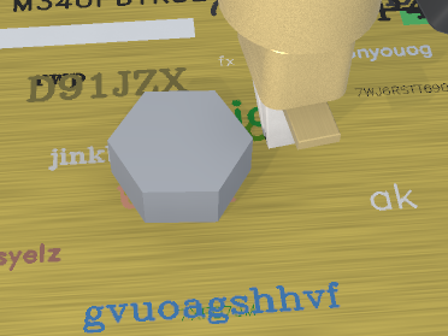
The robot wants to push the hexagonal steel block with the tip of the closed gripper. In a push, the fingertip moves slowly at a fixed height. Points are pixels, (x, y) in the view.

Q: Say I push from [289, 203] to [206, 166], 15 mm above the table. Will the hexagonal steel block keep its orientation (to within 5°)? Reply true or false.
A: true
